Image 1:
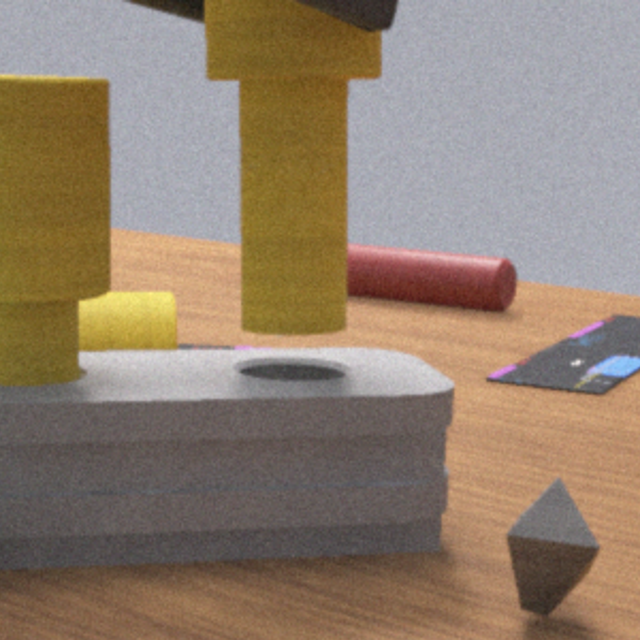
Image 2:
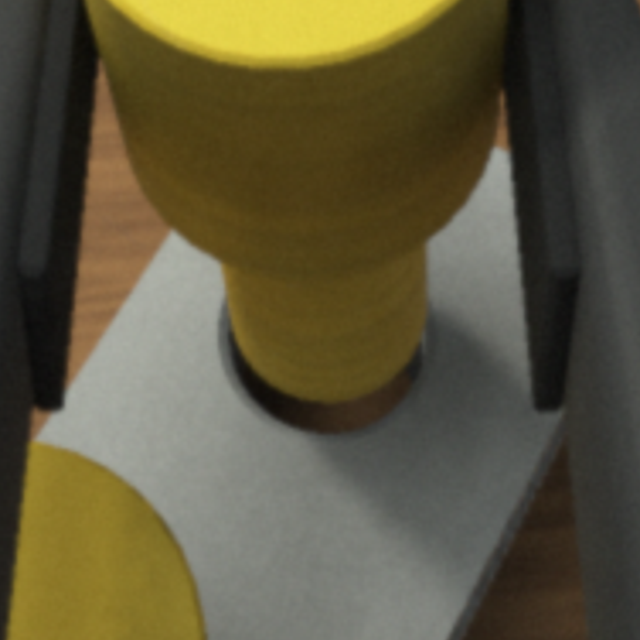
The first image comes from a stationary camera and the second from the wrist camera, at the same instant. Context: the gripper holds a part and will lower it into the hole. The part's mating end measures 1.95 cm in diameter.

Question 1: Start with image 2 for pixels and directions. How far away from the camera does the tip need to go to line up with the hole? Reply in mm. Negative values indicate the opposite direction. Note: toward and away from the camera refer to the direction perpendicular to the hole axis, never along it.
0.0
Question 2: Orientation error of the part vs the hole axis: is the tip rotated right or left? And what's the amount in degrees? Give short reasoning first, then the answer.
Tip at [328, 303]
50 mm back along its center line: [306, 68]
If it were straight, that would be at [336, 68]
The difference has a component of 29.8 px left
At about 12.56 px/mm, that's 29.8 / 12.56 = 2.4 mm
Its top leans asin(2.4 / 50) = 3° that way, so its tip points right
Answer: Right, 3 degrees
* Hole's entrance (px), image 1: [292, 368]
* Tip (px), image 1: [294, 328]
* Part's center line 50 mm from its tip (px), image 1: [293, 45]
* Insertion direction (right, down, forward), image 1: [-0.02, 0.96, 0.29]
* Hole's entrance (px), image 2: [327, 331]
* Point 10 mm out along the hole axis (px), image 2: [328, 294]
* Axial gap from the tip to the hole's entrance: 7.5 mm
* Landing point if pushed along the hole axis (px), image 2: [327, 331]
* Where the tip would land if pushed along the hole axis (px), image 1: [292, 368]
